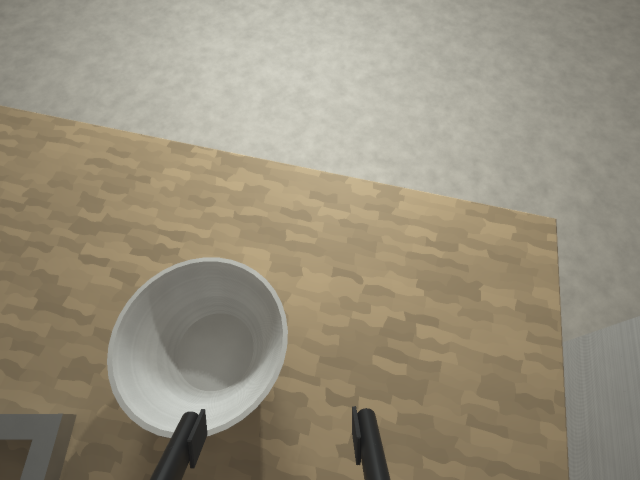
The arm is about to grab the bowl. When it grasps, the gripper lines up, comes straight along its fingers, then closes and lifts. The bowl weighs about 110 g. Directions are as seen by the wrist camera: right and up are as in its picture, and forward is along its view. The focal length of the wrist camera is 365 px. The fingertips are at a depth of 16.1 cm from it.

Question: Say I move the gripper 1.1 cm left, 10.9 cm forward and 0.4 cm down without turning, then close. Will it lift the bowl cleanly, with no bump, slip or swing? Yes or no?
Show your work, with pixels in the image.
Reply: Open fingertips: (237, 353) and (324, 351)
Their height above the table: 3.8 cm
Way in: clear.
The fingers overlap it by 2.2 cm from their tips.
Width at the pads: 1.3 cm
Once gripped, the pads press on it about 20° from head-on.
Weight: about 110 g
Center of mass: (209, 346)
That's more twist than the pads can resist.
Answer: No

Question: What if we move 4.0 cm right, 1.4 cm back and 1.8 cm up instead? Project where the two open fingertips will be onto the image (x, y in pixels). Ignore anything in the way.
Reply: (294, 394) and (453, 392)

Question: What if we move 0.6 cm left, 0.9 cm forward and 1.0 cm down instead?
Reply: (199, 432) and (337, 429)

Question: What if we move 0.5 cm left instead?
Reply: (194, 420) and (339, 417)

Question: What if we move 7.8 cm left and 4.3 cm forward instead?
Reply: (90, 383) and (205, 381)

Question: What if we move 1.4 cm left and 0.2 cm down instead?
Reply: (174, 425) and (320, 423)

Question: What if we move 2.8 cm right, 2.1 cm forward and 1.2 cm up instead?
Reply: (276, 375) and (404, 373)

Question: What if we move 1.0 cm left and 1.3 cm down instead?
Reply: (184, 450) and (329, 447)
